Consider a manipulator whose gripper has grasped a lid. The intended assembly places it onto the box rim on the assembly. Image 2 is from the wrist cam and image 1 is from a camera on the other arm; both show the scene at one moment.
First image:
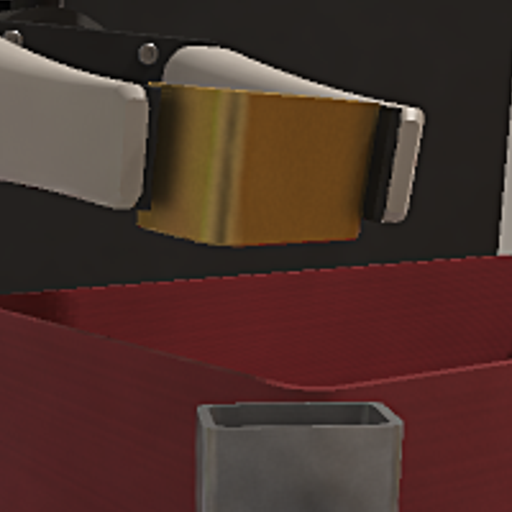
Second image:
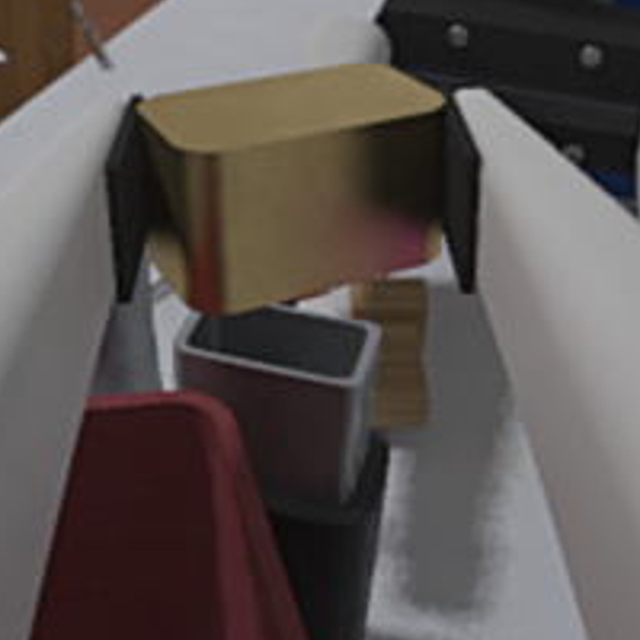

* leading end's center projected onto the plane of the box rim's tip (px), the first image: [246, 393]
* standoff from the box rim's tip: 25.4 mm
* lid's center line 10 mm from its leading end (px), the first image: [257, 163]
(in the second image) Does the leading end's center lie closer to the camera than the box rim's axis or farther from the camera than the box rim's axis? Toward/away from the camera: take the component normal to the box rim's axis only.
closer
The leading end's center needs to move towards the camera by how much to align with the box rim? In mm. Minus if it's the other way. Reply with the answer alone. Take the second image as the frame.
-16.1
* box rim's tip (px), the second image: [278, 337]
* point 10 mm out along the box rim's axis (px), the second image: [280, 281]
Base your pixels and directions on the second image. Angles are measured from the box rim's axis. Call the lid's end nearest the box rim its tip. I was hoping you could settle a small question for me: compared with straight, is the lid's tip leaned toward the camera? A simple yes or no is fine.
Yes
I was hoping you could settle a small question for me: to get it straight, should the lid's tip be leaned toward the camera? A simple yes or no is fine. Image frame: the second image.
No
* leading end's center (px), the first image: [249, 231]
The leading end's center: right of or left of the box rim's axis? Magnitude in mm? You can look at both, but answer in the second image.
1.7 mm right
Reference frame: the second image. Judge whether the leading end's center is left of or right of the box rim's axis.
right
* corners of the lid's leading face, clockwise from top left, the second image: [139, 248], [374, 198], [455, 258], [196, 324]
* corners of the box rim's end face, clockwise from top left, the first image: [195, 404], [379, 401], [407, 425], [203, 429]
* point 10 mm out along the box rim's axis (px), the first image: [298, 346]
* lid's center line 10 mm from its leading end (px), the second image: [292, 181]
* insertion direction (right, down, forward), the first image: [0.02, 0.95, 0.30]
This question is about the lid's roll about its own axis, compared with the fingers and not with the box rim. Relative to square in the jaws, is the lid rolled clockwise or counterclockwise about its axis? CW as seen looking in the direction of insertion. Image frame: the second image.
counterclockwise
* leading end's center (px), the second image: [294, 255]
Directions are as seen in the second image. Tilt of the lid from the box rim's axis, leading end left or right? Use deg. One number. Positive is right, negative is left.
4.2
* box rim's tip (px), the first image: [296, 414]
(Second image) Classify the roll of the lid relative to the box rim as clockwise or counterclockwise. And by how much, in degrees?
40.2° counterclockwise
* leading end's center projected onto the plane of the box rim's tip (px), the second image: [285, 409]
